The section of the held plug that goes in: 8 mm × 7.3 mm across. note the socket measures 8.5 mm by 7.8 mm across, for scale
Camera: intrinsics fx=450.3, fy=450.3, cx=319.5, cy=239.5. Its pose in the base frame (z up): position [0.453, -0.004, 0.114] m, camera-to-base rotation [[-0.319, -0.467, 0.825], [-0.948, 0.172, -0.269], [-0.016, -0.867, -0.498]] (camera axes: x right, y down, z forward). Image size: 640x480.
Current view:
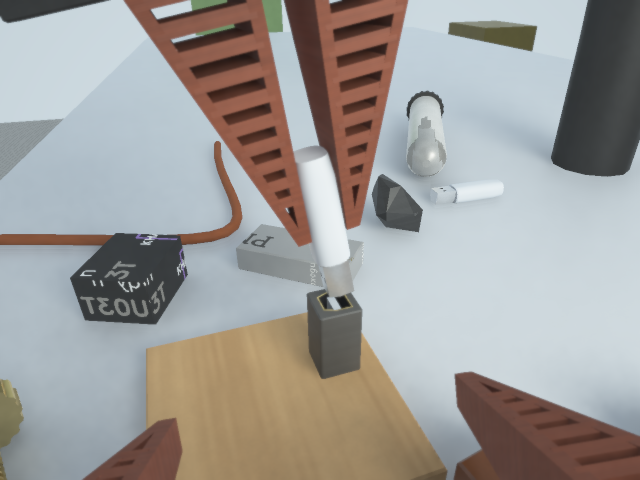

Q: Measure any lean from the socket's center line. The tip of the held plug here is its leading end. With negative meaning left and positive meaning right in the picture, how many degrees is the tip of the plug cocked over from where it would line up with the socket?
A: 10°
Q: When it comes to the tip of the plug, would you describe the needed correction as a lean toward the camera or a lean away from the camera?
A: Toward
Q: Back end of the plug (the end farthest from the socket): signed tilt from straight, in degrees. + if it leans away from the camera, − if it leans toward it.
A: -2°
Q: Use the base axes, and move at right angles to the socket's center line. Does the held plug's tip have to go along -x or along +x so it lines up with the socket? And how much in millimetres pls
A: 1.9 mm -x
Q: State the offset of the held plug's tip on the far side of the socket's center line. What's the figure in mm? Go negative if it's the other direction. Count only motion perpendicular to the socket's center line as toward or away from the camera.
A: 2.5
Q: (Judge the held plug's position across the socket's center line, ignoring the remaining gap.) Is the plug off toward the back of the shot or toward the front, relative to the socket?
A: Toward the back
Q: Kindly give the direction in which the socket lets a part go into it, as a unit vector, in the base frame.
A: [0.00, 0.00, -1.00]
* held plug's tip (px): [338, 288]
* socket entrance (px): [333, 300]
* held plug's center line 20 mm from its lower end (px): [325, 231]
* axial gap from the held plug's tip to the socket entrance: 2.7 mm
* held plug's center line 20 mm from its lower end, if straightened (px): [338, 229]
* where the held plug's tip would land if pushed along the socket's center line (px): [338, 295]
